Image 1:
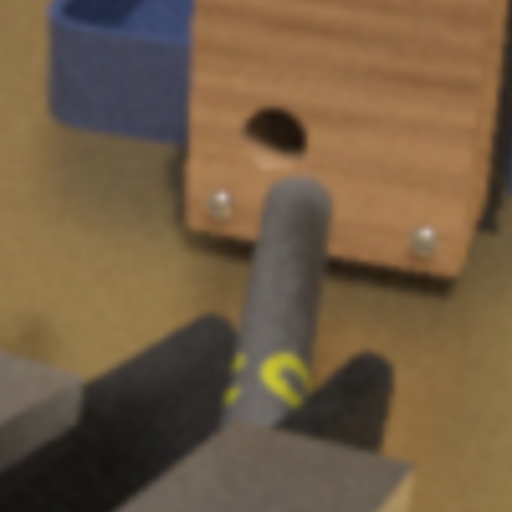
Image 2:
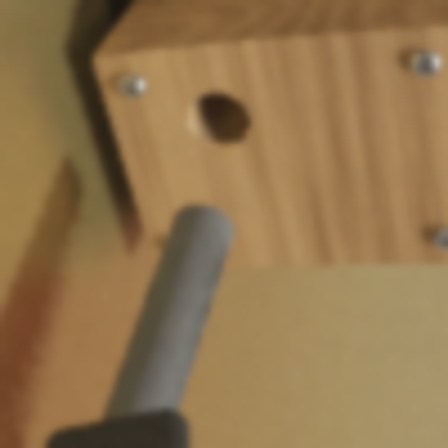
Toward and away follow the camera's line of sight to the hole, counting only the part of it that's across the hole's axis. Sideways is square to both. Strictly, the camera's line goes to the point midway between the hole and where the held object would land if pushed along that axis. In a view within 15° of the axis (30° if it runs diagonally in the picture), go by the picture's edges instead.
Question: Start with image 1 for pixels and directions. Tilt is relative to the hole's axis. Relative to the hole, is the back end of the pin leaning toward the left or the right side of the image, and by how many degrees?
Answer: Toward the right side, 11 degrees
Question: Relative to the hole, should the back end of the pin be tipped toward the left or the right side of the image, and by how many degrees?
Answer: Toward the left side, 11 degrees
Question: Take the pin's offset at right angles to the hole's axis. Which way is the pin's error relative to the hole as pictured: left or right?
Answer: Right
